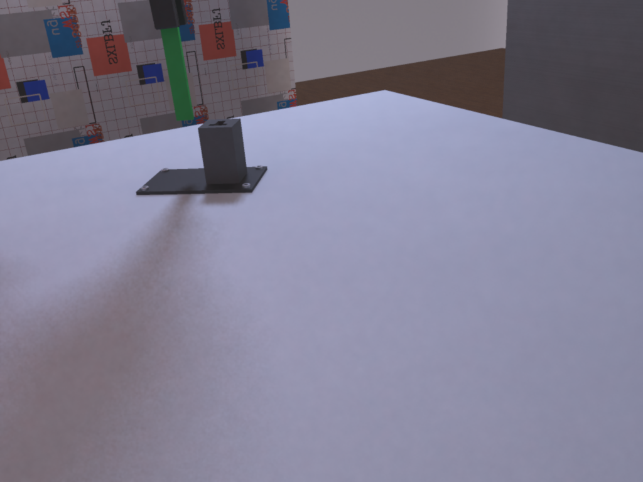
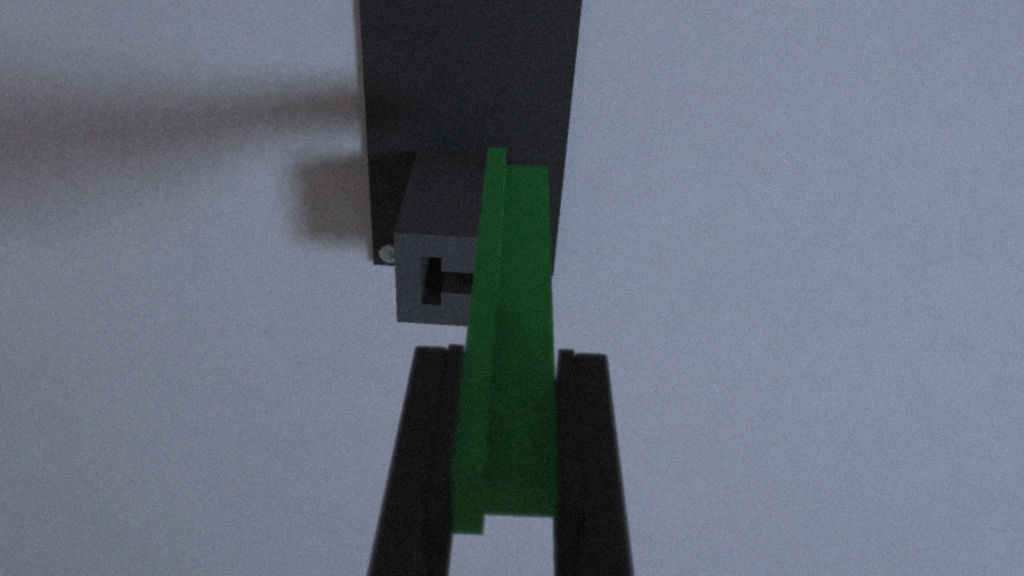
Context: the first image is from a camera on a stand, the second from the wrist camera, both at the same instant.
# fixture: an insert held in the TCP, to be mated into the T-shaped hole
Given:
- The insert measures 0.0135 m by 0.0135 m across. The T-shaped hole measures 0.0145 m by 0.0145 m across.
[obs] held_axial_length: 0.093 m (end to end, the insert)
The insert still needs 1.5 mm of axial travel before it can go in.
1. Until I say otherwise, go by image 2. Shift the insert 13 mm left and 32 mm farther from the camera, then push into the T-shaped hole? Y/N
Yes. It's already straight, so go ahead.
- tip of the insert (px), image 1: (187, 118)
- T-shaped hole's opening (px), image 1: (219, 123)
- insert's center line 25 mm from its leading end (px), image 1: (181, 87)
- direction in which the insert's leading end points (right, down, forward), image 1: [0.08, 0.91, 0.40]
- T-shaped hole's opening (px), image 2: (449, 282)
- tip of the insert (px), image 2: (517, 176)
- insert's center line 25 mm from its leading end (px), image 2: (515, 232)
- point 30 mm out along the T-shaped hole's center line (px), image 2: (437, 361)
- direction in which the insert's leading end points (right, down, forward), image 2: [0.02, -0.57, 0.82]
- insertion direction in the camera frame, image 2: [0.03, -0.58, 0.82]
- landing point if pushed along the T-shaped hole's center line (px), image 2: (517, 173)
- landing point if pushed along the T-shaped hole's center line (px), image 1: (187, 120)
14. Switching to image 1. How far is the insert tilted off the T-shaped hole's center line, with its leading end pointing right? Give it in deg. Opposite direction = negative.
0.6
